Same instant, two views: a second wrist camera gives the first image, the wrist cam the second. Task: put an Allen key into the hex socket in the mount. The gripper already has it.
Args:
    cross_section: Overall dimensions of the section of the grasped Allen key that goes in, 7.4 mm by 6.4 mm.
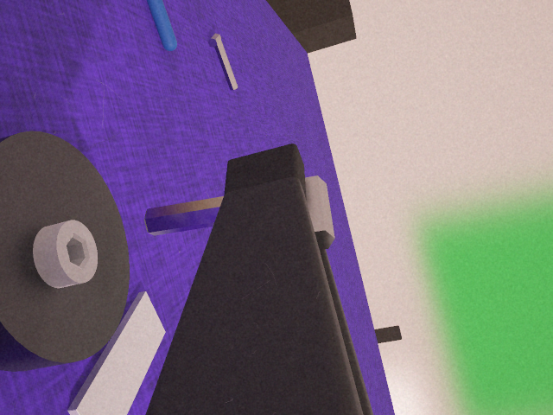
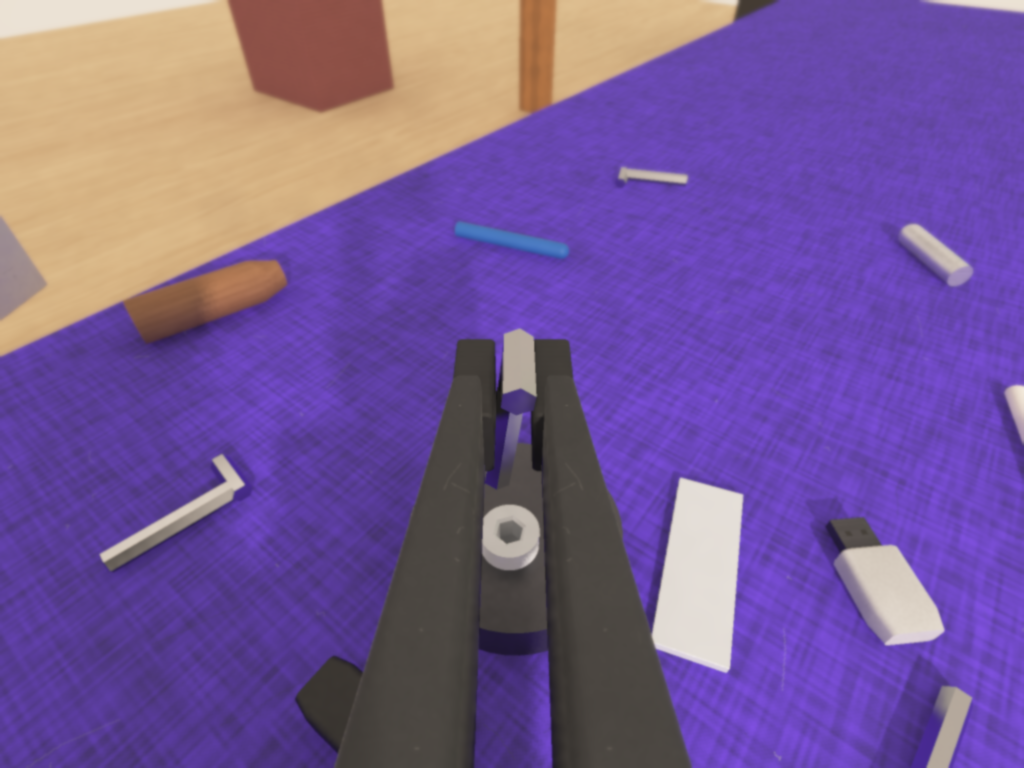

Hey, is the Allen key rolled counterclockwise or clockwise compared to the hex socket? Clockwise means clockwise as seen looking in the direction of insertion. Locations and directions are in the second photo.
counterclockwise
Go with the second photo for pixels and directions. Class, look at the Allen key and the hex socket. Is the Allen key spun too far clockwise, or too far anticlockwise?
anticlockwise
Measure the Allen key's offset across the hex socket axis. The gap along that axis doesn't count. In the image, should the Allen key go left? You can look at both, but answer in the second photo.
No
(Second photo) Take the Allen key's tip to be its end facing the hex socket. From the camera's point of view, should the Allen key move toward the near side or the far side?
Toward the near side.
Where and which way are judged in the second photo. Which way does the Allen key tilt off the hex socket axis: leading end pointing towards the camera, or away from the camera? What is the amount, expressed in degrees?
2° towards
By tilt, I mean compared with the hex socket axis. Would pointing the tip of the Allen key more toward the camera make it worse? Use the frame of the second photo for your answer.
Yes
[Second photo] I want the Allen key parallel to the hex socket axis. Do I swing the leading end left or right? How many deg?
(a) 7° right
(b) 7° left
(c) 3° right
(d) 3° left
a
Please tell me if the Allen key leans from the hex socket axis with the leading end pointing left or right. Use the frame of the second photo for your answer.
left
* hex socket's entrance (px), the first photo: (78, 251)
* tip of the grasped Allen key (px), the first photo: (149, 222)
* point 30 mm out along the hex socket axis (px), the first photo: (178, 227)
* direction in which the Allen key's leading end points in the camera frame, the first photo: [-0.98, 0.16, 0.11]
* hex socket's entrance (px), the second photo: (509, 530)
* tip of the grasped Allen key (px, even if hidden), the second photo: (497, 479)
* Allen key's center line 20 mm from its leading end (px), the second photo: (505, 427)
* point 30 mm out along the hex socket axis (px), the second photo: (509, 466)
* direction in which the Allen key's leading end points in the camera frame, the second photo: [-0.12, 0.73, 0.67]
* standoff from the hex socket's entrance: 23 mm
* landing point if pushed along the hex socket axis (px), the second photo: (498, 527)
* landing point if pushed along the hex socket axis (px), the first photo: (72, 241)
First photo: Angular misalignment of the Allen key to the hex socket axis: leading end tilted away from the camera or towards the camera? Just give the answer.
towards
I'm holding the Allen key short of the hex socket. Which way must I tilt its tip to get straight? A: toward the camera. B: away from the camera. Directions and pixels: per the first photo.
B
